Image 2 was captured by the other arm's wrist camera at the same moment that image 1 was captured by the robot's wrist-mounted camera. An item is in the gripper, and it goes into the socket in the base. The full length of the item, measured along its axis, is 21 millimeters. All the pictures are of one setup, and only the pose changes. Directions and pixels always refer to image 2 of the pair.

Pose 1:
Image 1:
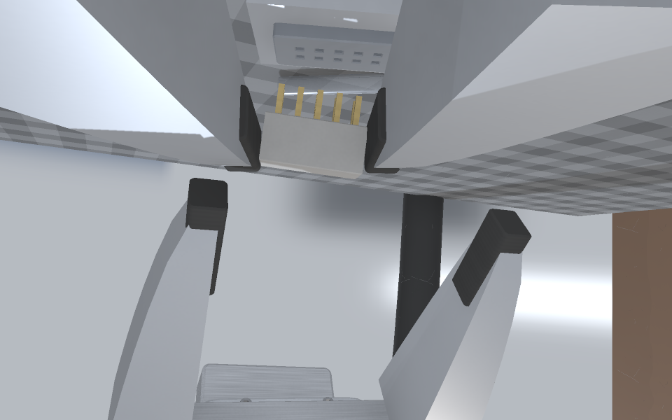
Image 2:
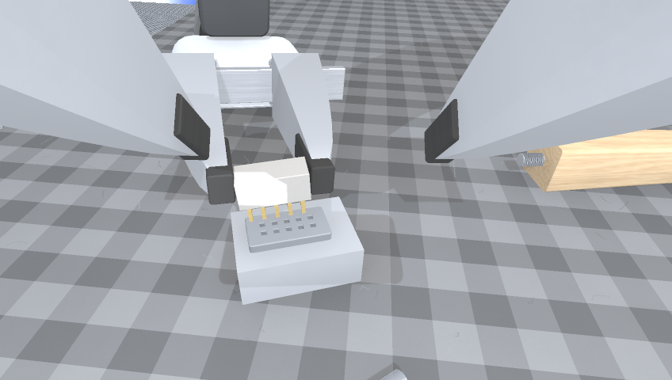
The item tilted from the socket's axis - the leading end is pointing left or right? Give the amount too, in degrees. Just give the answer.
right, 3°

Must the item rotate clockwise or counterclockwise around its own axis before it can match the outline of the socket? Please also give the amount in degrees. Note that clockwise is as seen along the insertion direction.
counterclockwise, 4°

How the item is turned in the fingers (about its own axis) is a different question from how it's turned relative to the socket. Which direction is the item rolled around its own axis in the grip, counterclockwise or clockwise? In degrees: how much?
clockwise, 4°
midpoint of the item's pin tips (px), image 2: [277, 211]
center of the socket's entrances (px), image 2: [287, 224]

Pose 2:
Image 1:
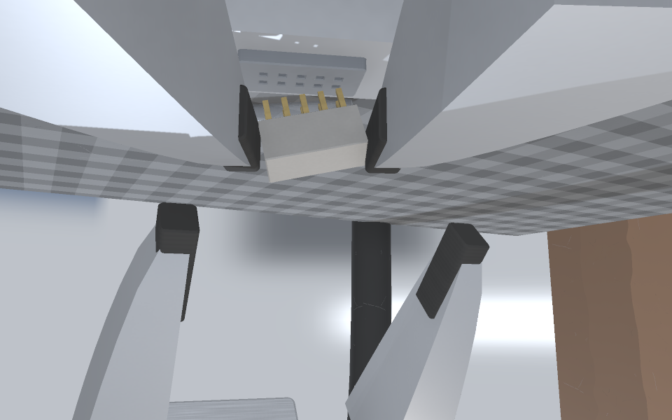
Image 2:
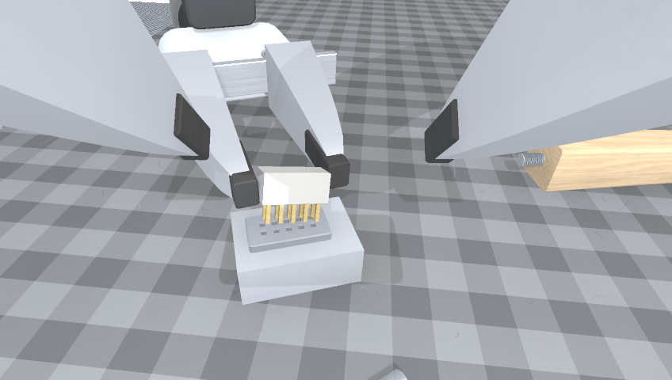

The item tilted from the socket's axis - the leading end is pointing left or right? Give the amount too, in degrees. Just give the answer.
left, 7°

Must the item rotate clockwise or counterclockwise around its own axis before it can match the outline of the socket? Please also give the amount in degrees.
clockwise, 6°

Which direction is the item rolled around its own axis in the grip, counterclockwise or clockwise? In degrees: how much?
counterclockwise, 2°
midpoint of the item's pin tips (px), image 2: [290, 219]
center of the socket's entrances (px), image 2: [287, 224]

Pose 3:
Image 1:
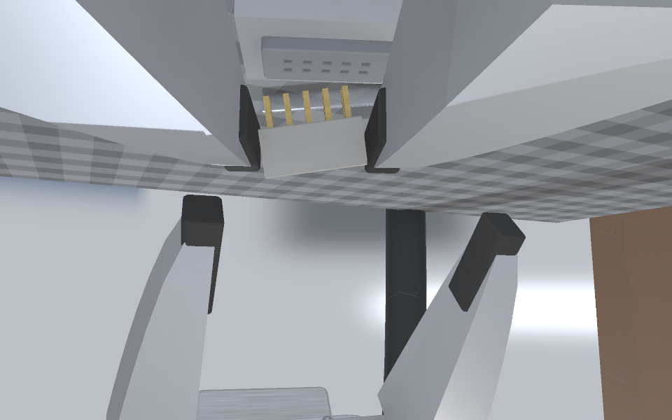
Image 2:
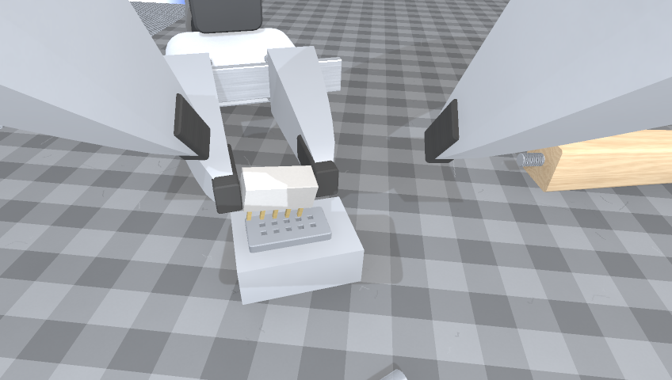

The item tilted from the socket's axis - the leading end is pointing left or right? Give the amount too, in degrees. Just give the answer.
left, 10°

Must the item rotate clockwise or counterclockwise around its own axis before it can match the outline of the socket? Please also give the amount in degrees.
clockwise, 2°

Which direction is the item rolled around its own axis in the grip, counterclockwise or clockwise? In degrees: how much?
clockwise, 1°
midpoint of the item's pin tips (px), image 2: [273, 212]
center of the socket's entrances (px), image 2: [287, 224]

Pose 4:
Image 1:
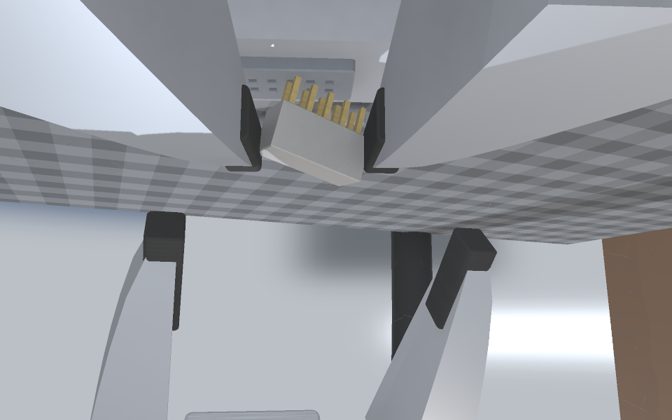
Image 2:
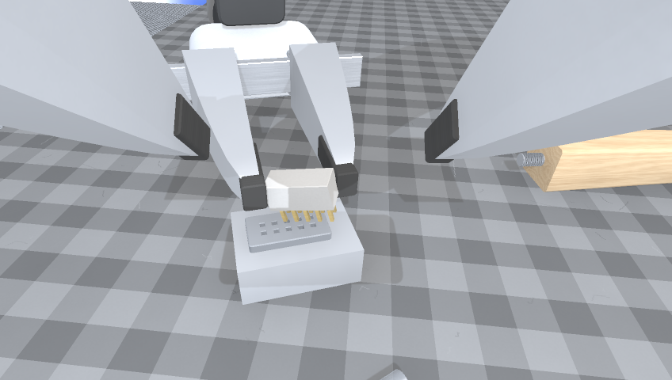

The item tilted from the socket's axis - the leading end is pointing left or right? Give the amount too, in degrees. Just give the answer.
right, 14°

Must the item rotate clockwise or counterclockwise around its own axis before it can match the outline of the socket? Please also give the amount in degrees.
counterclockwise, 27°

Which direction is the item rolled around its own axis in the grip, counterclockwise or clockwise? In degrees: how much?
clockwise, 27°
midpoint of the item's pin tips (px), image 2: [310, 215]
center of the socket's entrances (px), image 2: [287, 224]

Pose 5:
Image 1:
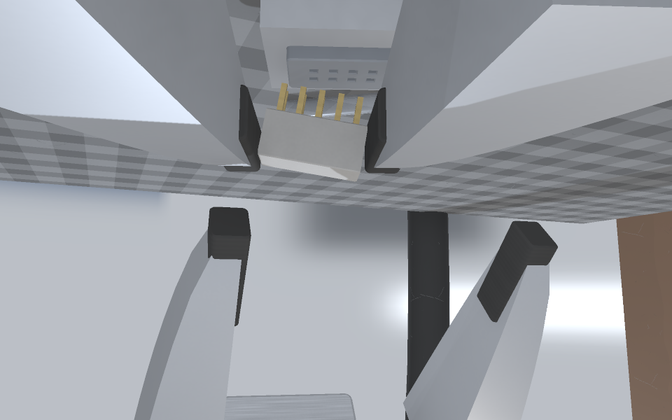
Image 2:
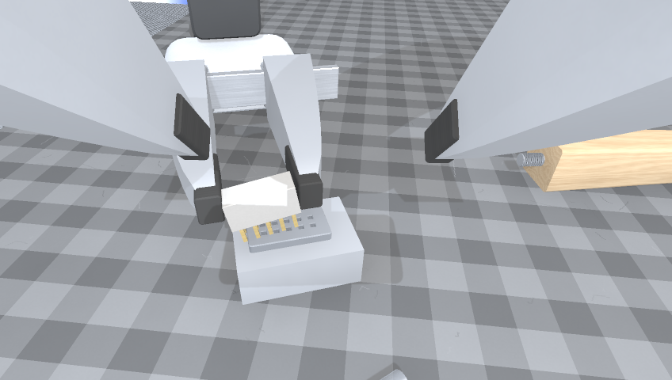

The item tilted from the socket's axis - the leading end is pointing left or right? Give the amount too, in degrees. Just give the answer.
right, 10°

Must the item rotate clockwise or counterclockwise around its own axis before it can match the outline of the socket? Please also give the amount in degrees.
0°

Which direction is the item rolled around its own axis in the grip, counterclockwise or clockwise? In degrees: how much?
0°
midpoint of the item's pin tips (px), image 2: [270, 228]
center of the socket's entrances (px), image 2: [287, 224]
